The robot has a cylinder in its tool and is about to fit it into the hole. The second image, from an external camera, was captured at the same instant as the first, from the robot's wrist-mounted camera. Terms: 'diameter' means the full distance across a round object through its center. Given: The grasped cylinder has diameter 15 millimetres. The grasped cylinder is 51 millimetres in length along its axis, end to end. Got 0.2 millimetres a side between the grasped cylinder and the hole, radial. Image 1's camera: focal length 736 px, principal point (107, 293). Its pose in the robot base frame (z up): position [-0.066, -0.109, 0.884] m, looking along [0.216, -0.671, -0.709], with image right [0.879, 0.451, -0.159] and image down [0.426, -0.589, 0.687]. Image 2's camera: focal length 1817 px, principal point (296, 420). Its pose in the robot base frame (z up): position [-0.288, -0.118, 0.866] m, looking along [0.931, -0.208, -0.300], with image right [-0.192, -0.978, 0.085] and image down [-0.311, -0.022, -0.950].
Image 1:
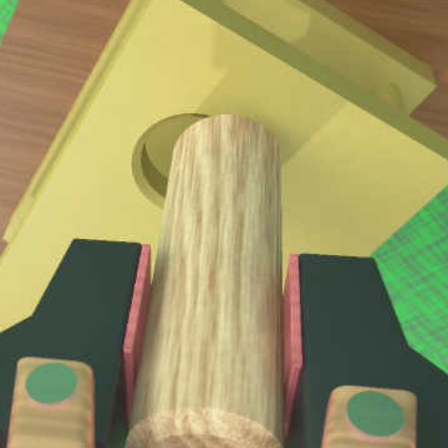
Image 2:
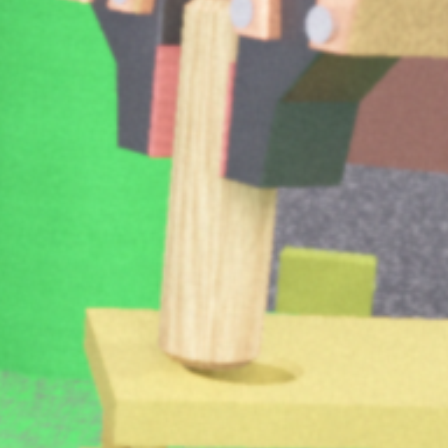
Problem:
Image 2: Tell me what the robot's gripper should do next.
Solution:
Shift the cylinder 5.1 mm right and 1.9 mm closer to the camera. Then slide it straight in.
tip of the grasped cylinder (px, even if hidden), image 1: (226, 154)
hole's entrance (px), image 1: (192, 167)
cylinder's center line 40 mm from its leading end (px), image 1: (209, 375)
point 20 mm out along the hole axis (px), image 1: (179, 257)
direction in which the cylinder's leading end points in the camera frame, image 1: [0.15, -0.70, 0.69]
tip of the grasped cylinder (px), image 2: (208, 358)
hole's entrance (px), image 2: (243, 367)
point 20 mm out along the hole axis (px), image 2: (254, 231)
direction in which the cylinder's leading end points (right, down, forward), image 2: [-0.10, 0.95, 0.28]
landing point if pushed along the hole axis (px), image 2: (208, 360)
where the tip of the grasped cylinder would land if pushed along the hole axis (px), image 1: (226, 153)
